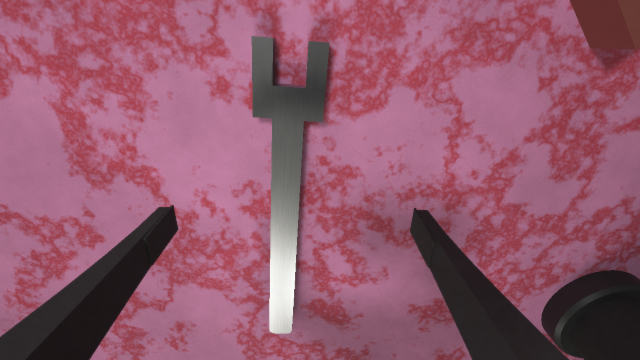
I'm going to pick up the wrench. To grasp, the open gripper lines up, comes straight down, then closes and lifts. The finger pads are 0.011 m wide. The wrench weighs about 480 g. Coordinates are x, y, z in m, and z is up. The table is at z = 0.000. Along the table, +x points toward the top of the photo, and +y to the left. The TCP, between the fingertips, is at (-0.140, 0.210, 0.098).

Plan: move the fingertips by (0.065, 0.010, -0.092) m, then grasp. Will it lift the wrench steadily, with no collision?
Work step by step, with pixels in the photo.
Open fingertips: (202, 33) and (361, 37)
Their height above the table: 0.006 m
Way in: clear.
The fingers overlap it by 0.006 m from their tips.
Width at the pads: 0.043 m
Once gripped, the pads press on it head-on.
Weight: about 480 g
Center of mass: (285, 202), 0.107 m horizontally from the middle of where it's gripped
That's more twist than the pads can resist.
Answer: No.
